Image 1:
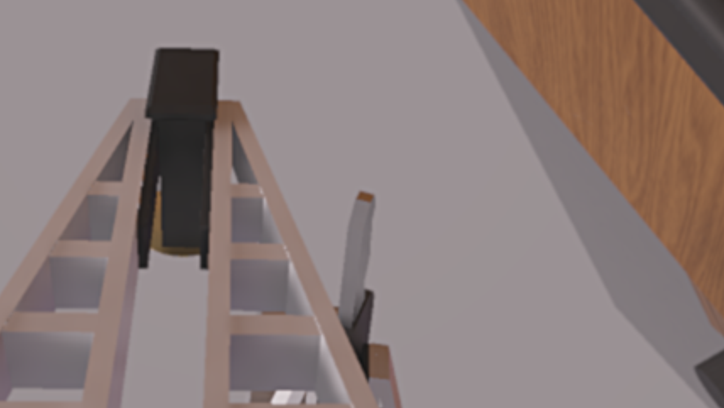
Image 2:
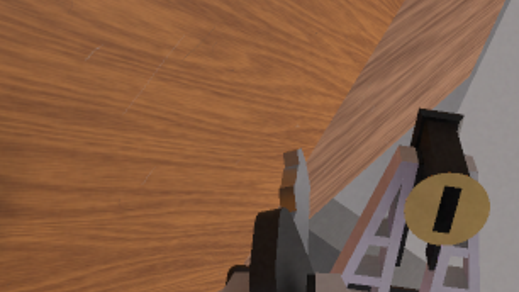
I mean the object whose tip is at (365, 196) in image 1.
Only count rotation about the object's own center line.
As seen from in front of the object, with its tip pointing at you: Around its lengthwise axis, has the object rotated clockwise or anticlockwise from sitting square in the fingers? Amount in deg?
clockwise, 15°

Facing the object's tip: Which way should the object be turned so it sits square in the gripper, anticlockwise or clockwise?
anticlockwise
